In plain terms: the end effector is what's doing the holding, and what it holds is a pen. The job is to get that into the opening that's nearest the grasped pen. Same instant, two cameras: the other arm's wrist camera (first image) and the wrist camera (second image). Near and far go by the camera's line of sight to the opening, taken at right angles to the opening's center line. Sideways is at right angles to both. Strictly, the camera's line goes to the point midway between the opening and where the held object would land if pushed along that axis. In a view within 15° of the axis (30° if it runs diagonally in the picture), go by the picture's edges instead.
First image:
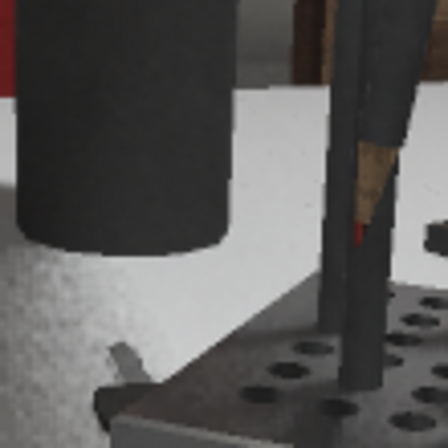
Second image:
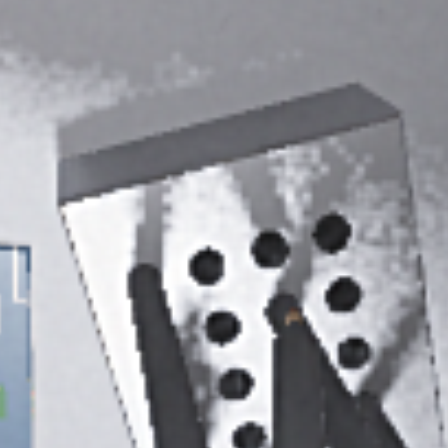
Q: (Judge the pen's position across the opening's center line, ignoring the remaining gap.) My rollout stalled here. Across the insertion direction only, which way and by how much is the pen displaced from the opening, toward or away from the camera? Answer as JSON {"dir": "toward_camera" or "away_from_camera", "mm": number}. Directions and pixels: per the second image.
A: {"dir": "away_from_camera", "mm": 3.0}
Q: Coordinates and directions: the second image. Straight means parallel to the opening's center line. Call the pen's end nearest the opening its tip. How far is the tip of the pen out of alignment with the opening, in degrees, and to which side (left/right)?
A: 8 degrees, right
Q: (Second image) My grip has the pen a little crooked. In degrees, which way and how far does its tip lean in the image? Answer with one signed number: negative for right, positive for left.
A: -8°
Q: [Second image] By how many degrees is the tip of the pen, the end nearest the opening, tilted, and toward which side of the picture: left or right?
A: 8° to the right
